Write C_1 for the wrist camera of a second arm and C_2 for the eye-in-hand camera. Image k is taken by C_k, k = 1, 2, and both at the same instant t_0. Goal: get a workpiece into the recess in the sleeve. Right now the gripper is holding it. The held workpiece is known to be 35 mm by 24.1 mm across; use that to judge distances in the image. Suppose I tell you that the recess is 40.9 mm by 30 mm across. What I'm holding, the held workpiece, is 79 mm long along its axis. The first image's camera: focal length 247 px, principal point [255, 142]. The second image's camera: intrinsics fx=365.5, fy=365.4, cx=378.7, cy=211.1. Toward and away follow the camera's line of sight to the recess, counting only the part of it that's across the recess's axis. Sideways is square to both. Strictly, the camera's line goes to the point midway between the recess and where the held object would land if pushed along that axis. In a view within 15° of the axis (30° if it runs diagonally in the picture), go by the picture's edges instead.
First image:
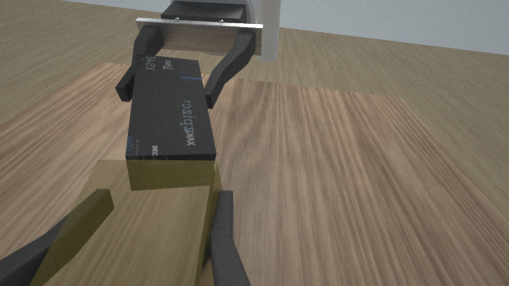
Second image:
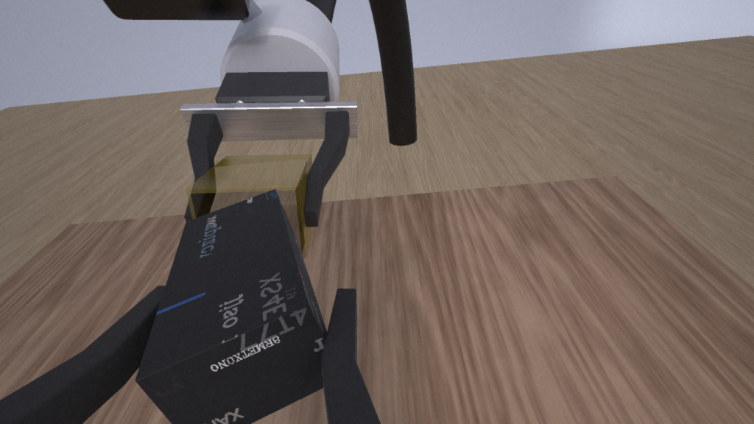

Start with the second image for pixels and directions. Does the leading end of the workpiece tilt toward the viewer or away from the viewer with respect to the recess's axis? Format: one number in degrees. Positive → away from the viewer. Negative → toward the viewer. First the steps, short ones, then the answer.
Leading end at [244, 230]
50 mm back along its center line: [247, 302]
If it were straight, that would be at [197, 309]
The difference has a component of 22.2 px toward the viewer
At about 2.97 px/mm, that's 22.2 / 2.97 = 7.5 mm
Its back end leans asin(7.5 / 50) = 9° that way, so its leading end points away from the viewer
So: 9
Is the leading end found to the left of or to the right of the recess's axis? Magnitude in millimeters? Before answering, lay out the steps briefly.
Leading end at [244, 230], recess at [248, 225]
Gap along the axis ≈ 5.3 mm
Pushed straight in, it lands at [248, 225]
Its miss has a component of 1.2 px to the left
Scale that way ≈ 2.51 px/mm
Offset = 1.2 / 2.51 = 0.5 mm
So: left, 0.5 mm
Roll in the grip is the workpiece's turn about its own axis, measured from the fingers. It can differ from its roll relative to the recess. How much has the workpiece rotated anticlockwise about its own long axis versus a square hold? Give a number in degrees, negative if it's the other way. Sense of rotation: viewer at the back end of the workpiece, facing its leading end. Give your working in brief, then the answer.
Across its leading end, its midline runs from [201, 247] to [286, 214]
Square in the fingers, that would run from [197, 237] to [289, 224]
So it's rolled about 15° anticlockwise
So: 15
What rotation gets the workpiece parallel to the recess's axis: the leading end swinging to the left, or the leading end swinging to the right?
right
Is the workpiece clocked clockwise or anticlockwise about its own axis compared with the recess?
anticlockwise
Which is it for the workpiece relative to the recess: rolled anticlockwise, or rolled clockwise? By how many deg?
anticlockwise, 15°
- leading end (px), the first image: [173, 172]
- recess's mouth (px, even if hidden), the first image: [169, 183]
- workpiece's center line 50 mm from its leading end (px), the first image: [170, 102]
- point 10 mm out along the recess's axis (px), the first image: [175, 164]
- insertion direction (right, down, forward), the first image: [-0.01, 0.75, -0.67]
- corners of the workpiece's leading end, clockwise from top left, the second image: [186, 221], [275, 188], [296, 238], [214, 271]
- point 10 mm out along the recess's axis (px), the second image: [242, 236]
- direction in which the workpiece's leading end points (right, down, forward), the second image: [-0.34, -0.36, 0.87]
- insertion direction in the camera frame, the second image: [-0.08, -0.39, 0.92]
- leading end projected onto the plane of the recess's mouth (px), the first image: [170, 183]
